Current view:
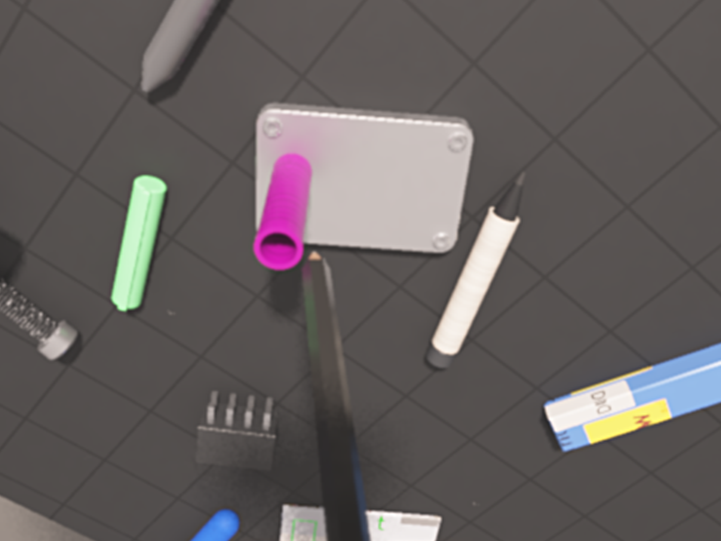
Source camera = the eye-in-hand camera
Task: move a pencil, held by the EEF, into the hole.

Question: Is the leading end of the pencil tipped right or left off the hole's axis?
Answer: left
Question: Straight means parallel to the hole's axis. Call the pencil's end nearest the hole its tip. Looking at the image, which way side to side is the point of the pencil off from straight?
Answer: Left
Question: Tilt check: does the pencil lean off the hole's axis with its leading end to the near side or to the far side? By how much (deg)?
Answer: 3° to the far side
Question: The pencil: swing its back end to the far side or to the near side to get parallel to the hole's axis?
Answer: far side
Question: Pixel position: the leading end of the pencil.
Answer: (314, 253)
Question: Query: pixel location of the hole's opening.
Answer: (278, 248)
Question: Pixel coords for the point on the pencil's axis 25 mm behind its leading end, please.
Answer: (319, 297)
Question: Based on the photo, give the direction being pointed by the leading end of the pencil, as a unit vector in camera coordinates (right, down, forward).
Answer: [-0.11, -0.52, 0.85]
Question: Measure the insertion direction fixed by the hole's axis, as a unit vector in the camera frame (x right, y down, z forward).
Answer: [0.00, -0.56, 0.83]
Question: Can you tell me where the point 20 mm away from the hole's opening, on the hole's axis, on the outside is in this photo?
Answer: (271, 285)
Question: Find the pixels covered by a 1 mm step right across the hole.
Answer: 3.5
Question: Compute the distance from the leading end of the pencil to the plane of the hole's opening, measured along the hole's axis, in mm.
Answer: 1.6
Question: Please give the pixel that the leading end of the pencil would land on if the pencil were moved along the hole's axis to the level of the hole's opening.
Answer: (314, 250)
